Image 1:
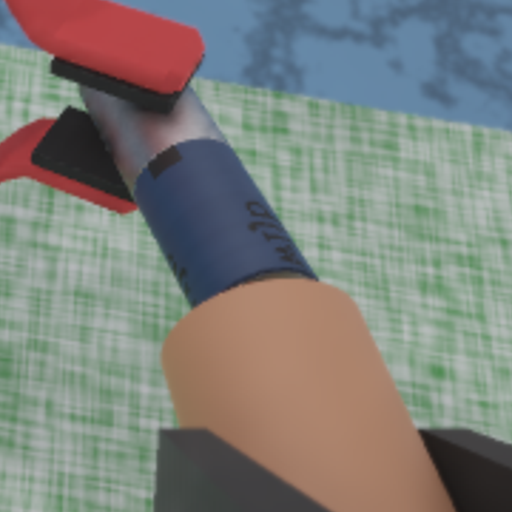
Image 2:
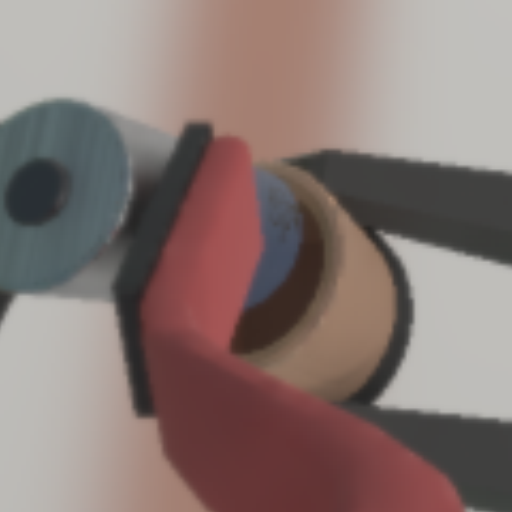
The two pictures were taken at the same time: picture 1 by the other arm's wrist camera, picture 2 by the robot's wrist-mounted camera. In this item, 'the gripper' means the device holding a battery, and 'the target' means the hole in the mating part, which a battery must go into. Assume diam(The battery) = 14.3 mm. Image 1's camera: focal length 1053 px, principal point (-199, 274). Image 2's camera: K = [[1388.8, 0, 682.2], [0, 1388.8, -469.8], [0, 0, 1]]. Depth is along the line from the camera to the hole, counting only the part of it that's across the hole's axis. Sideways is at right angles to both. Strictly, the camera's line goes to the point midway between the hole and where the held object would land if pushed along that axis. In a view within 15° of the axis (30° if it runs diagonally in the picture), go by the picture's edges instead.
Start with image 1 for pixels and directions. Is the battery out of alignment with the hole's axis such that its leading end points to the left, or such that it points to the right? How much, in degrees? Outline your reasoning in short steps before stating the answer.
Leading end at (262, 310)
30 mm back along its center line: (171, 155)
If it were straight, that would be at (198, 147)
The difference has a component of 28.3 px to the left
At about 7.65 px/mm, that's 28.3 / 7.65 = 3.7 mm
Its back end leans asin(3.7 / 30) = 7° that way, so its leading end points to the right
Final answer: 7° right

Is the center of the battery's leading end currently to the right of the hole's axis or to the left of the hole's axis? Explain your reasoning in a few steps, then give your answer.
Leading end at (262, 310), hole at (258, 340)
Gap along the axis ≈ 4.7 mm
Pushed straight in, it lands at (274, 340)
Its miss has a component of 15.2 px to the right
Scale that way ≈ 9.18 px/mm
Offset = 15.2 / 9.18 = 1.7 mm
Final answer: right
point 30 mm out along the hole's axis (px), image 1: (193, 170)
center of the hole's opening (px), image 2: (244, 265)
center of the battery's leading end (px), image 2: (237, 238)
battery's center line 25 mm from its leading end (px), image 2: (155, 219)
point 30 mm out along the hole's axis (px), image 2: (166, 205)
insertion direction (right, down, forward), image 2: [0.00, 0.61, 0.79]
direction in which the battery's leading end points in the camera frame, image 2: [0.04, 0.51, 0.86]
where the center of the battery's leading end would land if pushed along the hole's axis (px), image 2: (248, 247)
